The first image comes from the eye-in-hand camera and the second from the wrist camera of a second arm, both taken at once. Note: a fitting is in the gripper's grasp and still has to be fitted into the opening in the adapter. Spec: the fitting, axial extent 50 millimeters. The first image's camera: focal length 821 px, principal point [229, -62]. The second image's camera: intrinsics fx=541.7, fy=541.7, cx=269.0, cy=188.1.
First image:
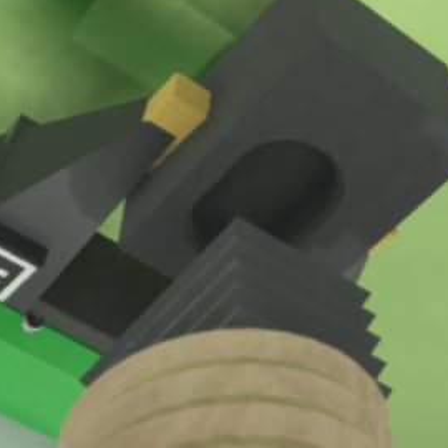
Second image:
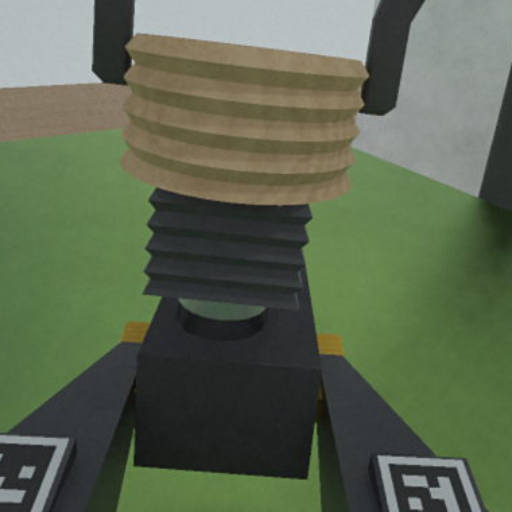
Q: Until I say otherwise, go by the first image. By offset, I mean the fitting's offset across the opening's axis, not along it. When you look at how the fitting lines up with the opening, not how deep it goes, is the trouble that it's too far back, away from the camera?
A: Yes
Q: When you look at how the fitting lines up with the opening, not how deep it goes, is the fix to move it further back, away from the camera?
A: No
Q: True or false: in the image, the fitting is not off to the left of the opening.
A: False
